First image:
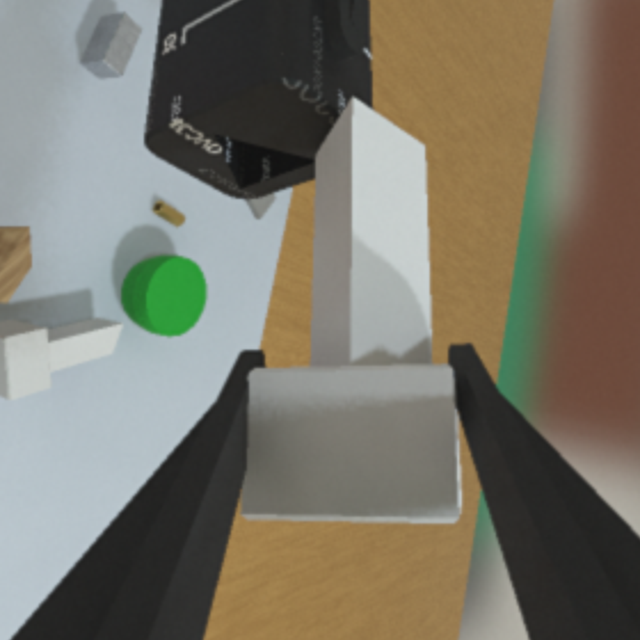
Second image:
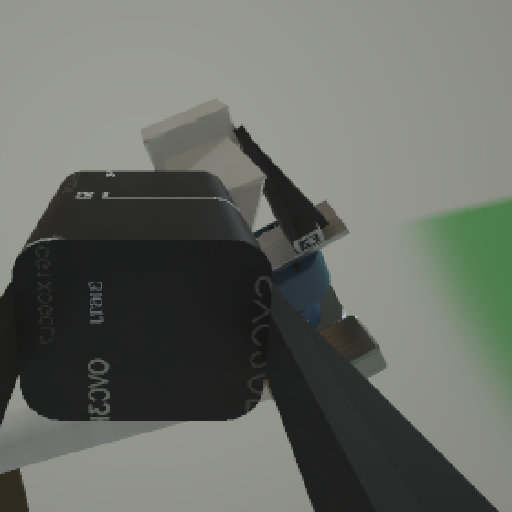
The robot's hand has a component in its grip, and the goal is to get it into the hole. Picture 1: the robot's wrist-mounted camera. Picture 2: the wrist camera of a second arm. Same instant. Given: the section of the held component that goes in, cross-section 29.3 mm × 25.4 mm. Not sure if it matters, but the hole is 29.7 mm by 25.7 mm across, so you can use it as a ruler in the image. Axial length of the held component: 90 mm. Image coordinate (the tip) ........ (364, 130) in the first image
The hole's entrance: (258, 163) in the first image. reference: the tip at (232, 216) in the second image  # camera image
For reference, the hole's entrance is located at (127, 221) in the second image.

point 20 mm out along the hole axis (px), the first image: (255, 228)

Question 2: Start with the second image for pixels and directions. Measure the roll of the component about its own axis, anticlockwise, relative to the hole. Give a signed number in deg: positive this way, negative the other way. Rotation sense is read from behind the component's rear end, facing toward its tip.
-22.4
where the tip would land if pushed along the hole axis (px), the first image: (364, 126)
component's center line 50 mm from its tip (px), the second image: (205, 172)
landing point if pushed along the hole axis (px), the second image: (232, 217)

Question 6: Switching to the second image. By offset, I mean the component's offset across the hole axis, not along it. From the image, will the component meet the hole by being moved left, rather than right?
Yes
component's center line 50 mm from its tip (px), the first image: (364, 324)
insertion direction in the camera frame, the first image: [-0.02, -0.93, 0.36]

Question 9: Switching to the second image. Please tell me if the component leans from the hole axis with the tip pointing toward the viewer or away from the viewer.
away
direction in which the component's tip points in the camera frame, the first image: [0.00, -0.95, 0.31]
